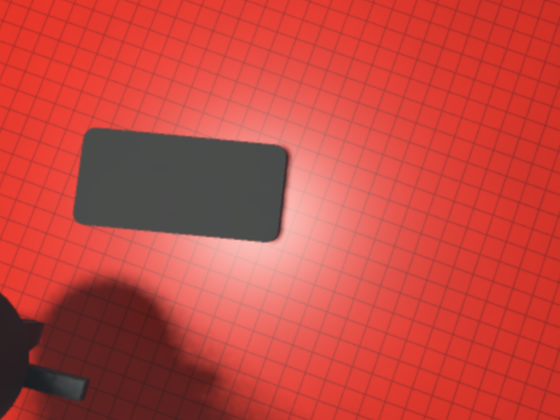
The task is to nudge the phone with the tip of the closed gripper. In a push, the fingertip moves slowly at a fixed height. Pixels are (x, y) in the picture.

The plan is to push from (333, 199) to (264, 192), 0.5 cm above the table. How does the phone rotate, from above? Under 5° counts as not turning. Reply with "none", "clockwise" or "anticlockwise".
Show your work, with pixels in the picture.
In the picture, it goes mostly left.
The center of mass is at (181, 184).
The push's line passes through the center of mass.
Pushing left, through the center of mass, slides it with almost no turn.
Answer: none
